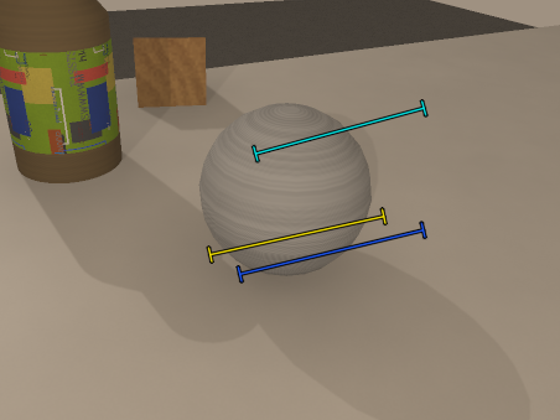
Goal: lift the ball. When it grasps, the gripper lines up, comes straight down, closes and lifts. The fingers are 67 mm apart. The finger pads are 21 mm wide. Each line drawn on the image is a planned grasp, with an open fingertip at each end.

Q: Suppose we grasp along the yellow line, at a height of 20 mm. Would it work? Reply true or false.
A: true
